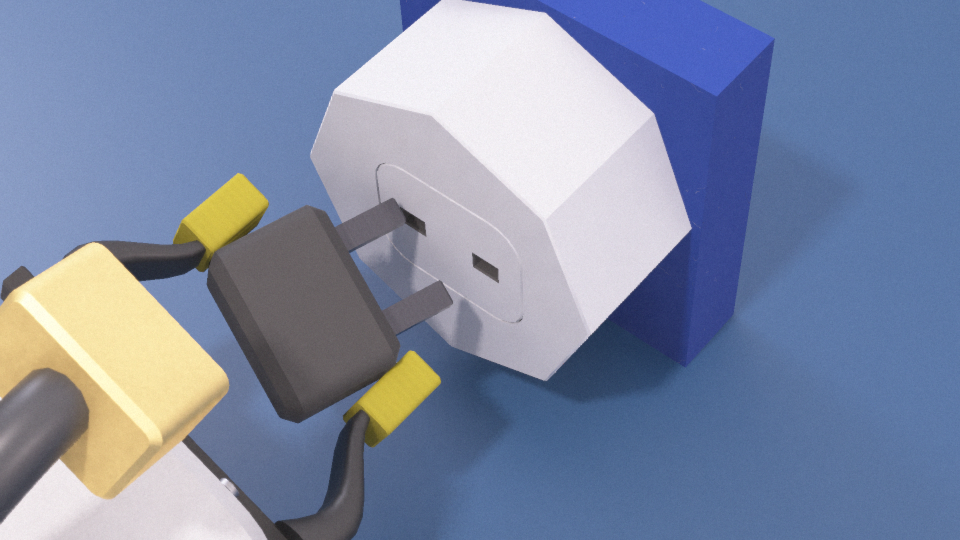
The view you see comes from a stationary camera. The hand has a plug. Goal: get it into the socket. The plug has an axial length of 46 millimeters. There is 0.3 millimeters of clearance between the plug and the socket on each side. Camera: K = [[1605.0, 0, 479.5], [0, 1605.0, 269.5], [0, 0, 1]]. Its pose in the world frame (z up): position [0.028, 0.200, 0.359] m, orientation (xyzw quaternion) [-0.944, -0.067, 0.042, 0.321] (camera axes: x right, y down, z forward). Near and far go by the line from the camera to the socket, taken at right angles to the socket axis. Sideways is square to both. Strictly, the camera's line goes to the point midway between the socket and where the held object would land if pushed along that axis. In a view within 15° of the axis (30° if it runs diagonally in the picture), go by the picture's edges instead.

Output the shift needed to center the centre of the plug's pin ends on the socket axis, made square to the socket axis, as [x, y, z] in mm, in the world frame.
[3.0, -1.8, 0.1]
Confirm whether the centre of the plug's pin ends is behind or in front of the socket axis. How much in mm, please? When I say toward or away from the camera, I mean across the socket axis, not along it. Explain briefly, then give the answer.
Tip at [422, 251], socket at [448, 244]
Gap along the axis ≈ 5.2 mm
Pushed straight in, it lands at [437, 237]
Its miss has a component of 3.4 px away from the viewer
Scale that way ≈ 1.93 px/mm
Offset = 3.4 / 1.93 = 1.8 mm
Final answer: behind, 1.8 mm
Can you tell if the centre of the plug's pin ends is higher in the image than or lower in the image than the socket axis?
higher
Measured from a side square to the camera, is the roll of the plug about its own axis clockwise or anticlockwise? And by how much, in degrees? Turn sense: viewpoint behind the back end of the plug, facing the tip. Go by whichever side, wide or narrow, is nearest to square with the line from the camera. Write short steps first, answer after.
Across its tip, its midline runs from [392, 198] to [453, 304]
Square to the camera, that would run from [394, 197] to [451, 305]
So it's rolled about 8° anticlockwise
Final answer: anticlockwise, 8 degrees
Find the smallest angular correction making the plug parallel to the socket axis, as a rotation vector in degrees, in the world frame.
[-2, 1, 18]
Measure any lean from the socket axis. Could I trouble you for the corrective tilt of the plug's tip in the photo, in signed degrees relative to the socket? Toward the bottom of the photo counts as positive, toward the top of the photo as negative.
-15°
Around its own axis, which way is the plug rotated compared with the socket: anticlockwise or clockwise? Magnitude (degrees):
clockwise, 27 degrees
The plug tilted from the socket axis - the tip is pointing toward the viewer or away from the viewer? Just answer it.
toward
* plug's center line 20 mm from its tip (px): [347, 291]
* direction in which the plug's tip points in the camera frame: [0.85, -0.46, 0.27]
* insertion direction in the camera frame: [0.64, -0.62, 0.45]
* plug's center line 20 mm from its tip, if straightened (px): [364, 306]
